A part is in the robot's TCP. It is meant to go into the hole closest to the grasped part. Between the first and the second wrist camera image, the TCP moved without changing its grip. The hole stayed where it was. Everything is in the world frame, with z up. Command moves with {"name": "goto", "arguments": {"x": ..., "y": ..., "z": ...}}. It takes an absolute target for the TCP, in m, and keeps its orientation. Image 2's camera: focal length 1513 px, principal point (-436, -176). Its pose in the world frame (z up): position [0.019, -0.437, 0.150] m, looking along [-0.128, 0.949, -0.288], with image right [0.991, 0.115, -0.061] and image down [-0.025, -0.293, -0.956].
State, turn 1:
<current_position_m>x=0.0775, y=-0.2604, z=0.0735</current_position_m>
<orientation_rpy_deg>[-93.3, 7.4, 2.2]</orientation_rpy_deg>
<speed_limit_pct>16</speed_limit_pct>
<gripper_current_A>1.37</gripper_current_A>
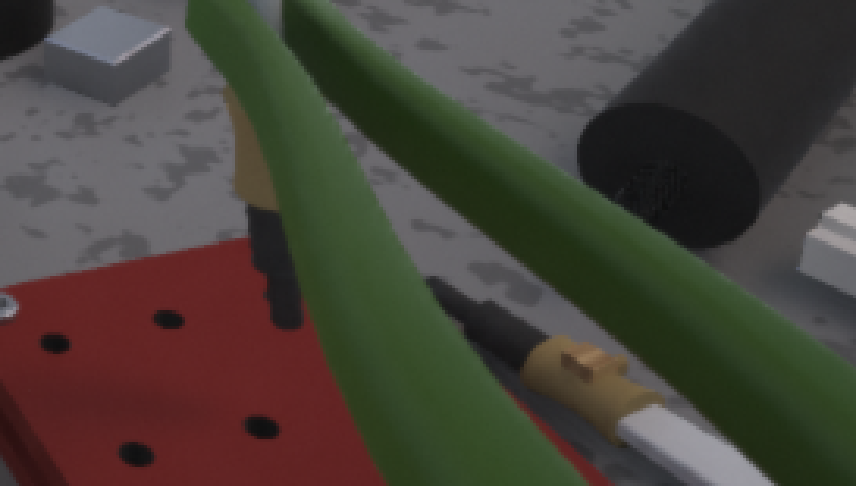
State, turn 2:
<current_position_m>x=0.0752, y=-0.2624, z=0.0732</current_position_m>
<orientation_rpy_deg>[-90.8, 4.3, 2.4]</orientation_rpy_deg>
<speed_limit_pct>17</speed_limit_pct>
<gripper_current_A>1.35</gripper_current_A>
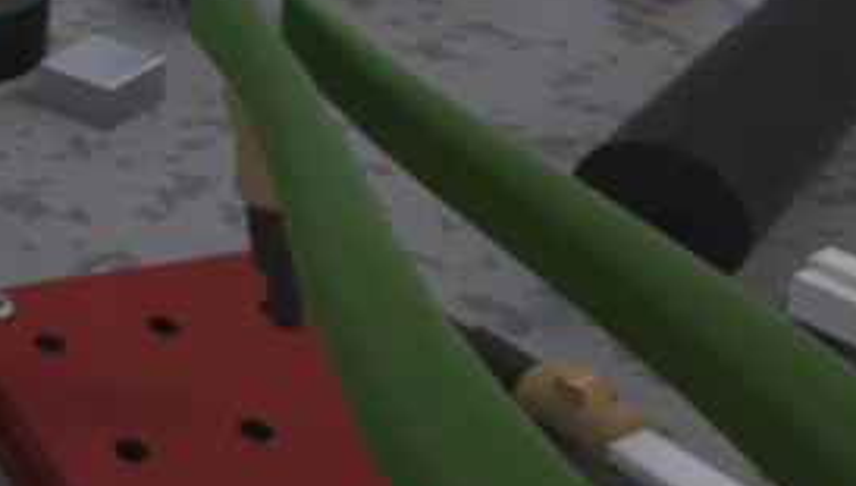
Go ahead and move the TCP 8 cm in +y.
{"name": "goto", "arguments": {"x": 0.0752, "y": -0.1824, "z": 0.0732}}
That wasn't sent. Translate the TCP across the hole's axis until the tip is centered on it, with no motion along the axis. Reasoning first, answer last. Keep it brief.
Now at x=0.0752, y=-0.2624, z=0.0732
Move by x=-0.0028, y=-0.0004, z=0.0000
x: 0.0752 - 0.0028 = 0.0724
y: -0.2624 - 0.0004 = -0.2628
z: 0.0732 + 0.0000 = 0.0732
Answer: {"name": "goto", "arguments": {"x": 0.0724, "y": -0.2628, "z": 0.0732}}
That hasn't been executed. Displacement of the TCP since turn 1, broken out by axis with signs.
x=-0.0023, y=-0.0020, z=-0.0003
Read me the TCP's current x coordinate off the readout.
0.0752 m
